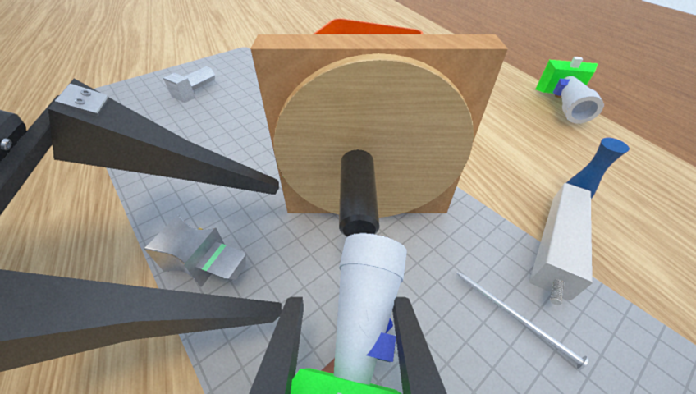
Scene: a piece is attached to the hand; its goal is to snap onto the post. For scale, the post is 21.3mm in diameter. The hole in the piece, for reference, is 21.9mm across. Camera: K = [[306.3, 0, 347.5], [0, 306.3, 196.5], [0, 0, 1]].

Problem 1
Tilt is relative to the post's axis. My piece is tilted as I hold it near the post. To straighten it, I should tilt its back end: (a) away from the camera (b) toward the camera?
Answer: b
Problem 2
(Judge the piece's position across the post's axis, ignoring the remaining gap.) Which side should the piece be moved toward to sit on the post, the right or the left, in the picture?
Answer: left
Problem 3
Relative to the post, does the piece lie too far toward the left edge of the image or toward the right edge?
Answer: It lies too far toward the right edge.
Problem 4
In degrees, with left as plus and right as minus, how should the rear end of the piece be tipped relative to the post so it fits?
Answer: -13°
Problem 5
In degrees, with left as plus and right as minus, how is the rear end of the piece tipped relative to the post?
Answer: +13°
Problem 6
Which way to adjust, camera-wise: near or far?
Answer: Near.
